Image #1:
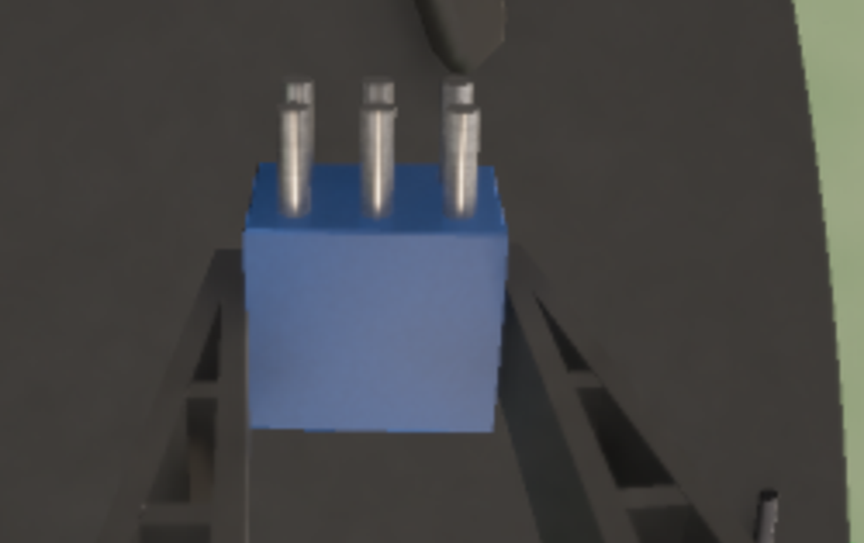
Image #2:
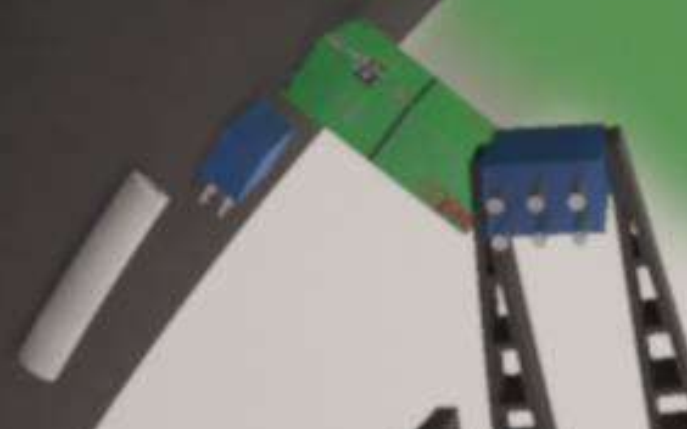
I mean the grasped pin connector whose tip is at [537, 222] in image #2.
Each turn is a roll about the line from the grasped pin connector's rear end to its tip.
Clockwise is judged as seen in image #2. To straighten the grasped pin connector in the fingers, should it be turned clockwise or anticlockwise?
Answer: Anticlockwise

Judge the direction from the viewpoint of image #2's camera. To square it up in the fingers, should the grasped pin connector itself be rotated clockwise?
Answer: No

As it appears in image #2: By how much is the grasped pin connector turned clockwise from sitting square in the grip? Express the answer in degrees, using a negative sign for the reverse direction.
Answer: 5
